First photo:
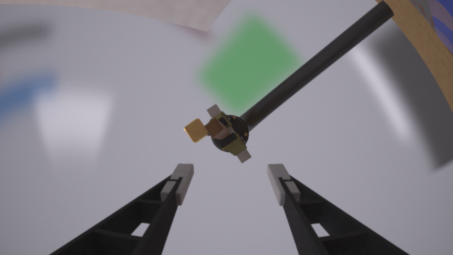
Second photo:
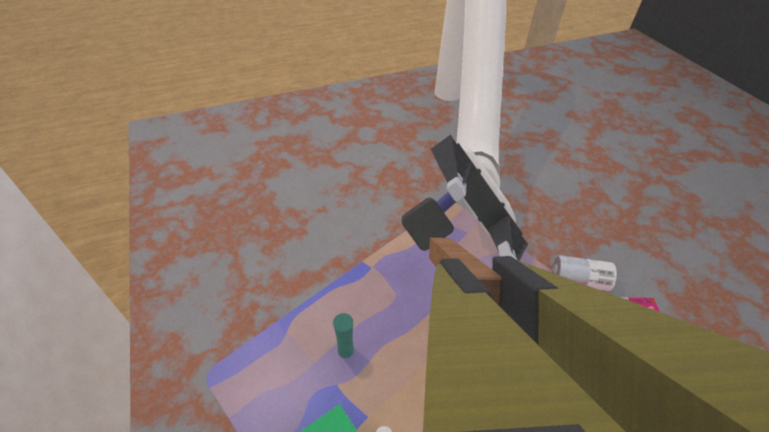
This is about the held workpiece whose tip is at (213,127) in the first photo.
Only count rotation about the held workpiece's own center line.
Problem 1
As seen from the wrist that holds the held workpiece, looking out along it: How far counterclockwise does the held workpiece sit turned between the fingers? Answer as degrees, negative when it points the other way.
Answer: -5
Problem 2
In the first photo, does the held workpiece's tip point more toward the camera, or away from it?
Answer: Toward
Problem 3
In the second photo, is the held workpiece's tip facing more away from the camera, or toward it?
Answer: Away
